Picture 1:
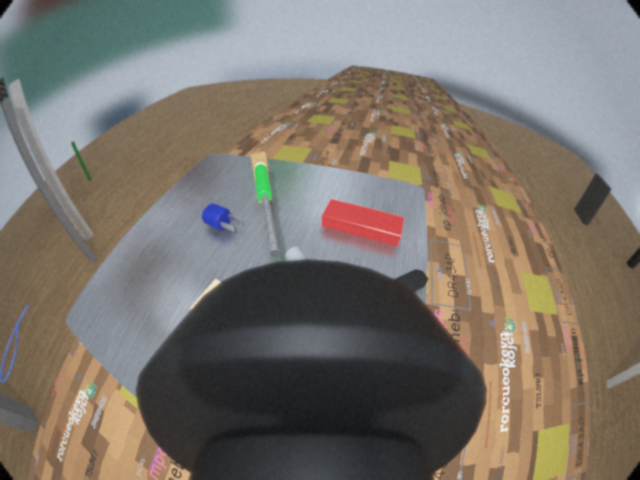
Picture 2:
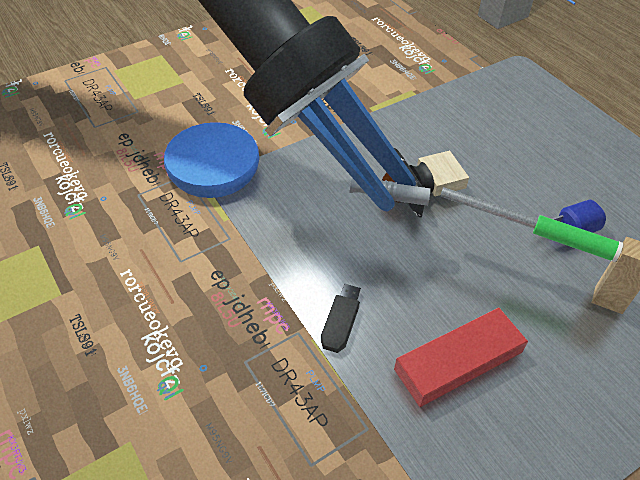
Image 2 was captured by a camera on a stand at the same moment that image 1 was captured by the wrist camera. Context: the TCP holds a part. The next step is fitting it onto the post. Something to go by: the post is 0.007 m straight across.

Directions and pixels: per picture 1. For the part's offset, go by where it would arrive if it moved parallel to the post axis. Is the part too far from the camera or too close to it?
Too close to the camera, by 3 mm.
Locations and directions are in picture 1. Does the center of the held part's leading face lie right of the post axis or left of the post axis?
right
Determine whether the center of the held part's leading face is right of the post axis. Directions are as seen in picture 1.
yes
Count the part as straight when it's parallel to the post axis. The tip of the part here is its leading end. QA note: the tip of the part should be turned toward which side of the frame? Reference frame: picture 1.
Right
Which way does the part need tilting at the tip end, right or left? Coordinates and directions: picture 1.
Right
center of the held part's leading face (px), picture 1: (292, 253)
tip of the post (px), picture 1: (274, 253)
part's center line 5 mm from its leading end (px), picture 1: (296, 258)
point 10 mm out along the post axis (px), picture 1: (276, 264)
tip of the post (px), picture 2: (442, 191)
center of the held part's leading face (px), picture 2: (429, 197)
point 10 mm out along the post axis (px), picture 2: (428, 187)
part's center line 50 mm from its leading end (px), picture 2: (357, 186)
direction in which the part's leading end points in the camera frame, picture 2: [0.98, 0.15, -0.09]
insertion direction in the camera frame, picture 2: [0.90, 0.35, -0.27]
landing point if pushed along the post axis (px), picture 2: (437, 199)
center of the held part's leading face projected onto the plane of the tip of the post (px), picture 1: (291, 246)
